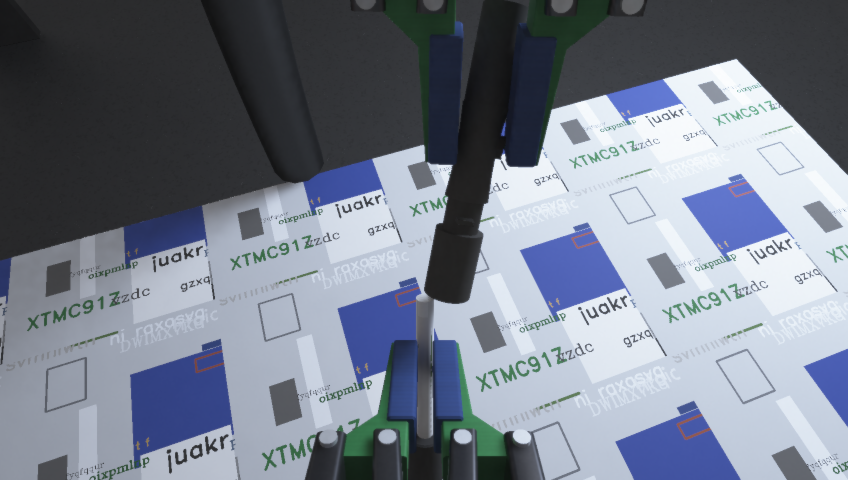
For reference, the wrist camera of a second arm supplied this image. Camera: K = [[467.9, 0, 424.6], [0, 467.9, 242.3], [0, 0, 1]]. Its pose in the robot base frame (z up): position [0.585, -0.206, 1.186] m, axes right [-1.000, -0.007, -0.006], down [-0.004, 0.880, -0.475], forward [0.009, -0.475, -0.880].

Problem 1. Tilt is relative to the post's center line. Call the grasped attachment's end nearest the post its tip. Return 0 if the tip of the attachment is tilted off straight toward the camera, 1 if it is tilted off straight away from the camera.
0
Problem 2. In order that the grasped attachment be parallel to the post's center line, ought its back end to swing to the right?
No
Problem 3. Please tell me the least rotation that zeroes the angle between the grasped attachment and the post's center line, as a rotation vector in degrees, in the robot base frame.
[-5, 8, 6]
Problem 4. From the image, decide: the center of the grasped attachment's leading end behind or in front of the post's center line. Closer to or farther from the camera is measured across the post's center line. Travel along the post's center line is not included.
In front
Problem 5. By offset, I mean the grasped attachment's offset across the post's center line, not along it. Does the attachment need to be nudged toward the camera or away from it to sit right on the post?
Away from it
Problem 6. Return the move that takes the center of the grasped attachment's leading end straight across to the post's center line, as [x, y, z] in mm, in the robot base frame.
[6.9, -3.5, -3.0]
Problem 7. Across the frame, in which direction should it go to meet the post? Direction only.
left
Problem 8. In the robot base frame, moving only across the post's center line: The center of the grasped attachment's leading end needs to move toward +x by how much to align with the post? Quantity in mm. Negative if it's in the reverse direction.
+6.9
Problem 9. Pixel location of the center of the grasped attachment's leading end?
[446, 293]
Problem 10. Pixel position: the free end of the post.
[425, 297]
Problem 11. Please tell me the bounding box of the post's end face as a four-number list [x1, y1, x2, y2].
[415, 293, 434, 302]
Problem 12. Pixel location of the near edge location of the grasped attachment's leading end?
[447, 303]
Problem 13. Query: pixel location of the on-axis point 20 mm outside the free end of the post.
[425, 241]
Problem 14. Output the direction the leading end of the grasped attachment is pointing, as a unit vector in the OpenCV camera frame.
[-0.18, 0.94, 0.29]
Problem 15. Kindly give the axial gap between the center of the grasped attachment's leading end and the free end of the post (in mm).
3.9 mm
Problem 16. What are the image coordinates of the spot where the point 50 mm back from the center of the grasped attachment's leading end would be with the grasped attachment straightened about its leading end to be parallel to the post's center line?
[449, 134]
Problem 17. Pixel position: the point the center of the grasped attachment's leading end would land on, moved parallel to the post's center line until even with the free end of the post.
[446, 304]
